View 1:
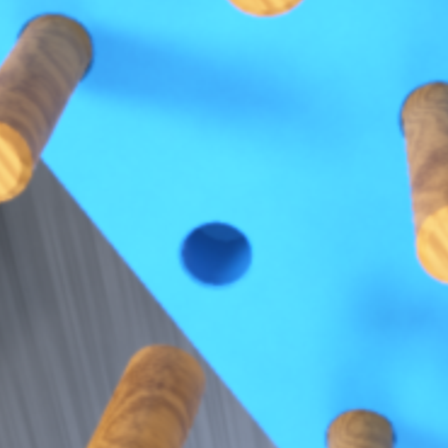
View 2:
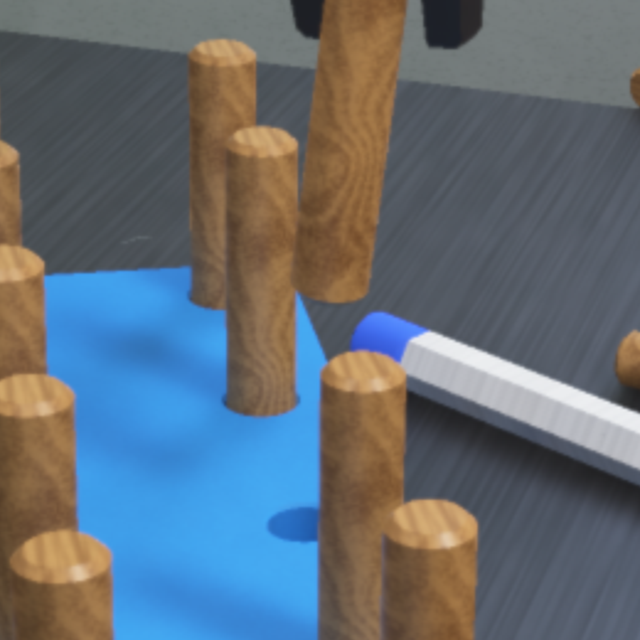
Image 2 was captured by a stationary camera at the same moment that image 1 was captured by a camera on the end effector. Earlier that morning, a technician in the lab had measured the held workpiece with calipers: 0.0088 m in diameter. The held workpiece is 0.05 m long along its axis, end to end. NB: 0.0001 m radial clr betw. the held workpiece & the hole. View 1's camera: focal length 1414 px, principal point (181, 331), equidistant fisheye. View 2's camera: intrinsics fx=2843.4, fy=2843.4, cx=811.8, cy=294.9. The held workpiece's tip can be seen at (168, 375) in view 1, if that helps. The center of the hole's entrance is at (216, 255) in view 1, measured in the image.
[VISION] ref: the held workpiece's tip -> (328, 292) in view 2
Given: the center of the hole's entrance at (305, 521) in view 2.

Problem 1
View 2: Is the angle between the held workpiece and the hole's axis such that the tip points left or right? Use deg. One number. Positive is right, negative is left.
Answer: -6

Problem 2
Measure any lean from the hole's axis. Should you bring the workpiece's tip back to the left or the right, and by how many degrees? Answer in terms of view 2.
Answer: The right, 6°

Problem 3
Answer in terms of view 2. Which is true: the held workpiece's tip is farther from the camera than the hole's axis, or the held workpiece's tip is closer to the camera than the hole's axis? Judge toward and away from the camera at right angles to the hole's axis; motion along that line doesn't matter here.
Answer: Closer

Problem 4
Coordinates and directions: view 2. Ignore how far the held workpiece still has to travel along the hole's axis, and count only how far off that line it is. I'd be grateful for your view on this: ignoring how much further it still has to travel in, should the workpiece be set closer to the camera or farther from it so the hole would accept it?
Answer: farther

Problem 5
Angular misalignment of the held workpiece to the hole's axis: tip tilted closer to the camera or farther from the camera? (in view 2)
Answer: Farther

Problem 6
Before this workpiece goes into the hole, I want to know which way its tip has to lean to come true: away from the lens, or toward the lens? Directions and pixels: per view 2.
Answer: Toward the lens

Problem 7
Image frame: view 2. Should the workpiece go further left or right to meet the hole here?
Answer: left

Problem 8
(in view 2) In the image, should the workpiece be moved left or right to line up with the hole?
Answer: Left
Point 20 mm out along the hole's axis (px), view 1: (202, 332)
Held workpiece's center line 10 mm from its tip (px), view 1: (146, 425)
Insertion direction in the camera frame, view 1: [0.10, -0.49, 0.87]
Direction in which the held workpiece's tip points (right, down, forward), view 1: [0.22, -0.49, 0.85]
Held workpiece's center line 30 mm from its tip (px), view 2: (360, 48)
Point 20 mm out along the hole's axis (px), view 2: (306, 368)
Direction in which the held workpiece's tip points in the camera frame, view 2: [-0.19, 0.89, 0.42]
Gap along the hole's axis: 30.4 mm
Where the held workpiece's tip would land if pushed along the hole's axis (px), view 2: (325, 528)
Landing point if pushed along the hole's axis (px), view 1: (195, 252)
